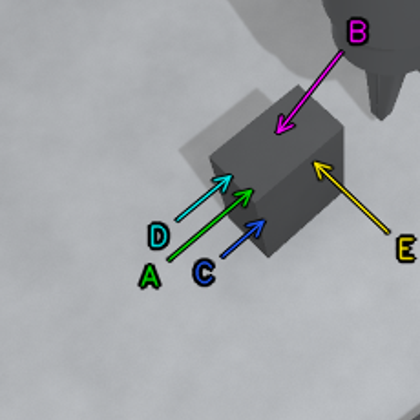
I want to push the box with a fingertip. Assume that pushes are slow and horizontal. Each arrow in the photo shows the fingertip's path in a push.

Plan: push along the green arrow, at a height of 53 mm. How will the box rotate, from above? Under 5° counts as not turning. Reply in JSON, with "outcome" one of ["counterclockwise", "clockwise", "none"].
{"outcome": "none"}
